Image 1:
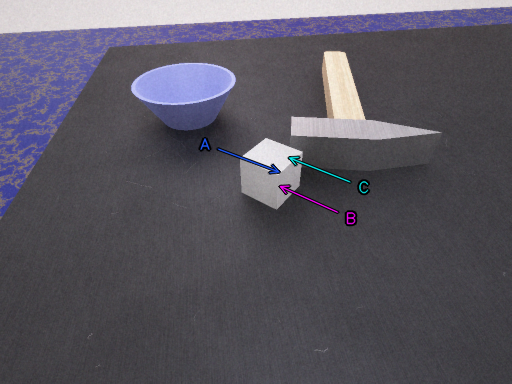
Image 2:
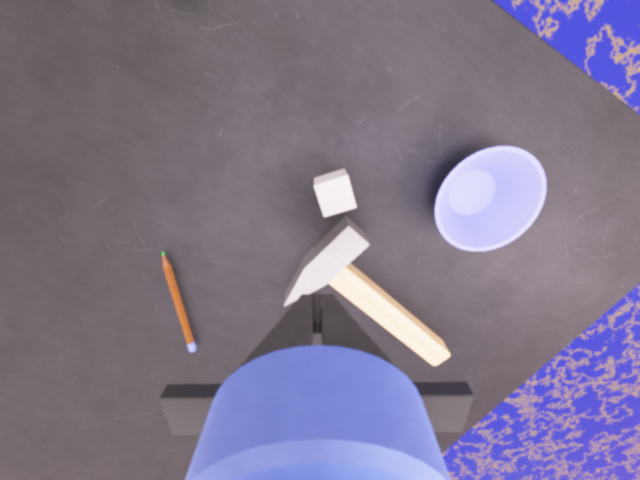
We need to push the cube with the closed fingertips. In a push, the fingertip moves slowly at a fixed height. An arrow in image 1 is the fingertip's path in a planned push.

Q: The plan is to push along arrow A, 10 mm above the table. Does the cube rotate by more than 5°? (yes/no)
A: yes

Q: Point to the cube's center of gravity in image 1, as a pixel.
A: (271, 172)
